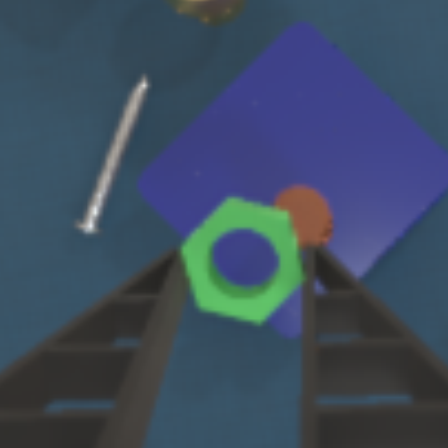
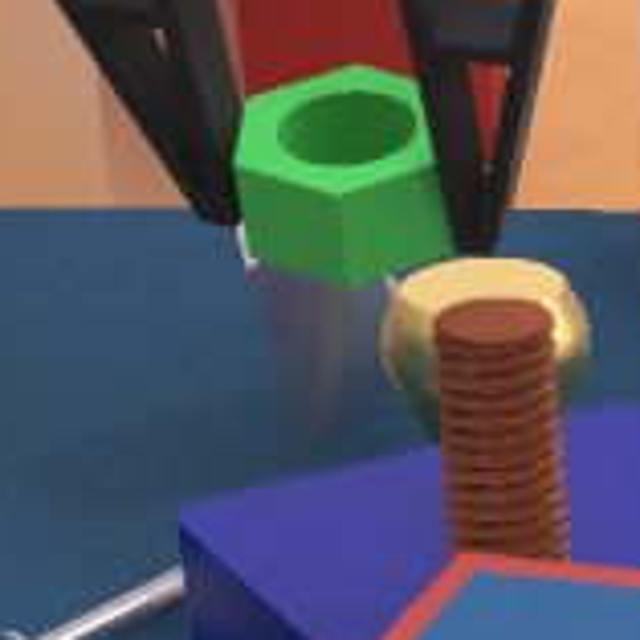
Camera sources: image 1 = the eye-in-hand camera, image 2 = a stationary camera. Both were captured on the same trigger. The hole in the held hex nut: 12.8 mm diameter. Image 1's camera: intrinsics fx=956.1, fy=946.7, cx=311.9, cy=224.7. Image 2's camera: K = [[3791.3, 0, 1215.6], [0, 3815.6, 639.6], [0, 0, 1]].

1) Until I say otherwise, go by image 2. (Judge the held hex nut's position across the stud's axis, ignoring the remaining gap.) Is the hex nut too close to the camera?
Yes.
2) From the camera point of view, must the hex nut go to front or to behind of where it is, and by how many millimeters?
To behind, 4.3 mm
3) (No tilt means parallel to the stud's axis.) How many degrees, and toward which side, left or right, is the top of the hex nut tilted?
2.2 degrees, left
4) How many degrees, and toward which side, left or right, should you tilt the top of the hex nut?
2.2 degrees, right
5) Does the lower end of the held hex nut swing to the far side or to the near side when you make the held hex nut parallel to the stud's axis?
Near side
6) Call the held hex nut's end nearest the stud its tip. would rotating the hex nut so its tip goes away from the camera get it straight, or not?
no
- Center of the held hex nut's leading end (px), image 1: [246, 253]
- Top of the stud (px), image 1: [299, 215]
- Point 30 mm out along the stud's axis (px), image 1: [287, 198]
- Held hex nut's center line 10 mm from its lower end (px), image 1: [242, 263]
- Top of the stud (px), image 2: [492, 317]
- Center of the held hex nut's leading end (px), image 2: [360, 222]
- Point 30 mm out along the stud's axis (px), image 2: [470, 11]
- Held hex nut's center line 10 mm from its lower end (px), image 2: [347, 130]
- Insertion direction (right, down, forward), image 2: [-0.01, 0.90, 0.43]
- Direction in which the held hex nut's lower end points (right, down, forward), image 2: [-0.03, 0.77, 0.64]
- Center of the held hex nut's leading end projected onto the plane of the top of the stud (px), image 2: [371, 341]
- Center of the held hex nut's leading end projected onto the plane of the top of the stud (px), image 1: [254, 256]
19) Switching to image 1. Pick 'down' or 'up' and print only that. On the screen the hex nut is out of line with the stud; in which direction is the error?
down
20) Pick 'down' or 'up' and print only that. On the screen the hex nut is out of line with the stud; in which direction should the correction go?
up
